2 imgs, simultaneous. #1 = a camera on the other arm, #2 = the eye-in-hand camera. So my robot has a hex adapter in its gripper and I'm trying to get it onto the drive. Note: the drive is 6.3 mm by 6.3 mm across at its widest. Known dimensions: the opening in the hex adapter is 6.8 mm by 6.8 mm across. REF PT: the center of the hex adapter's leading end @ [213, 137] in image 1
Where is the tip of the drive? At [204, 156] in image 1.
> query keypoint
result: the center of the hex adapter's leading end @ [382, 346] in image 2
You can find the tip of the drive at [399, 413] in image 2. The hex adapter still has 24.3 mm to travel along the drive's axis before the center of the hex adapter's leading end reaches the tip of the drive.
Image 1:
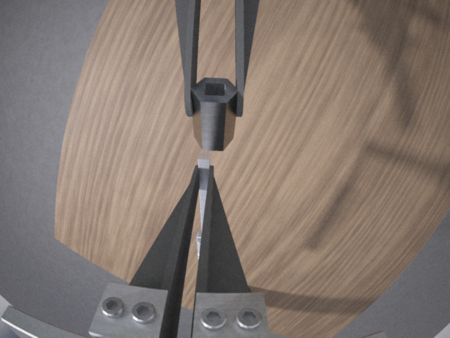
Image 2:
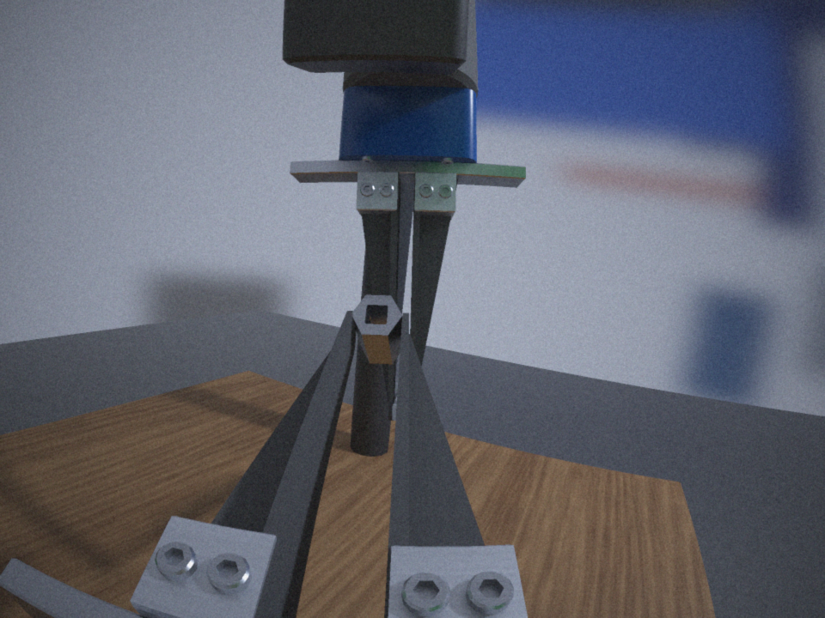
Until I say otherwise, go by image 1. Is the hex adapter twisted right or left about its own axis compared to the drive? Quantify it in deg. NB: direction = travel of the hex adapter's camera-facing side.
left, 0.7°
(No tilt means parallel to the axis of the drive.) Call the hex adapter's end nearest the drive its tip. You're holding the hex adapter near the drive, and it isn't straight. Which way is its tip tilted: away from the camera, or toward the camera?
away
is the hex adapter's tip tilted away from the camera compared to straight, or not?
yes
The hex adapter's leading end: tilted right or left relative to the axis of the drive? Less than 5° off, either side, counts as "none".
none
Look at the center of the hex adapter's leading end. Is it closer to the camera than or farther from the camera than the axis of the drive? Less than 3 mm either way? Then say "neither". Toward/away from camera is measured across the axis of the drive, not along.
closer
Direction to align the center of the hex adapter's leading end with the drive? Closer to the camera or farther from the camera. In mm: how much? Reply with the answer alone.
farther, 27.4 mm
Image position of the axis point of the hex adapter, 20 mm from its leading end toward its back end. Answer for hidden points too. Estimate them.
[214, 98]
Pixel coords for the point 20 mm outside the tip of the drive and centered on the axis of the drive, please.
[203, 122]
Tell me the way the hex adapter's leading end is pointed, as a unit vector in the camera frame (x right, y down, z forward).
[-0.05, 0.56, 0.83]
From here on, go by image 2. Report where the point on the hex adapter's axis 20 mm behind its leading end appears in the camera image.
[377, 320]
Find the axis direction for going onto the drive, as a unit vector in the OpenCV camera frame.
[0.01, 0.11, 0.99]
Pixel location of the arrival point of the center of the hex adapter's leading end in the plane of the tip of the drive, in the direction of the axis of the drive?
[386, 347]
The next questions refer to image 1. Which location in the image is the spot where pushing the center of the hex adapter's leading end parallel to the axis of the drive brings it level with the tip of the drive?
[213, 186]
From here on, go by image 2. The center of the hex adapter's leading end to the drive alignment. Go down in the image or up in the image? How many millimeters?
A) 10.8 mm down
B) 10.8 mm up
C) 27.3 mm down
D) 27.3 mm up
C
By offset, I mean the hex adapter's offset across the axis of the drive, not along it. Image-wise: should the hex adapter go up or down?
Down
